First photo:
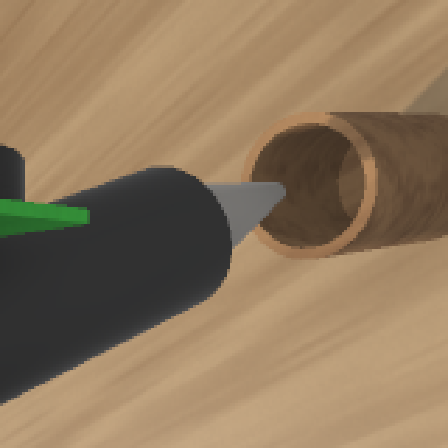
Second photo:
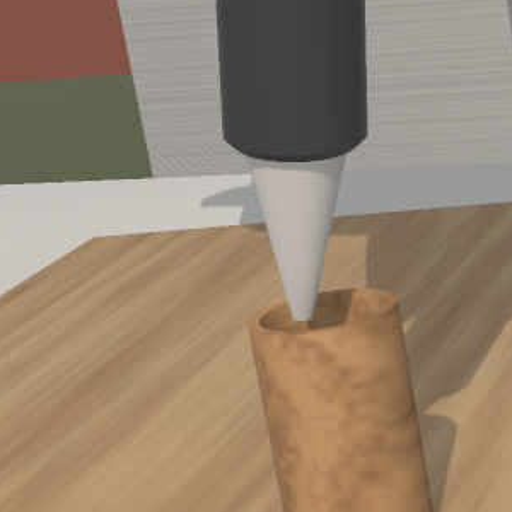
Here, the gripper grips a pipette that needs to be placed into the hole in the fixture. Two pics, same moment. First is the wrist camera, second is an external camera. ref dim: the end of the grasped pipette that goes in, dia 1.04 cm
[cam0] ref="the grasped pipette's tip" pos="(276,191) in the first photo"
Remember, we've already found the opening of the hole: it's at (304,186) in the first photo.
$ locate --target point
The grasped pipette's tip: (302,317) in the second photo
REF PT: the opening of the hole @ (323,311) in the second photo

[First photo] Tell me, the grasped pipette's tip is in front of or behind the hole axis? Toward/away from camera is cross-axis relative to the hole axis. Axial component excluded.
Behind
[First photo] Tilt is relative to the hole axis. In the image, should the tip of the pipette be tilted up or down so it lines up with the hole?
down
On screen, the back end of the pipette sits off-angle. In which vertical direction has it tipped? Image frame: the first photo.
Down
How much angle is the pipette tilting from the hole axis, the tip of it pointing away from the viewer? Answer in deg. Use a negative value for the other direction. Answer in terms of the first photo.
1.1
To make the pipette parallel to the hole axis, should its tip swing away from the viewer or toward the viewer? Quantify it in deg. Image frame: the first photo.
Toward, 1.1°
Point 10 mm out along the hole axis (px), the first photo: (250,190)
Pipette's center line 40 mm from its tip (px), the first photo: (27,298)
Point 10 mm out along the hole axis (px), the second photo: (306,220)
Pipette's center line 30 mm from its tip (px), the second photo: (292,37)
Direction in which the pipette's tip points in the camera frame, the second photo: [-0.05, 0.93, 0.37]
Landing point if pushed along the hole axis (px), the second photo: (303,320)
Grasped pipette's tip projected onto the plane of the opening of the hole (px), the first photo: (278,191)
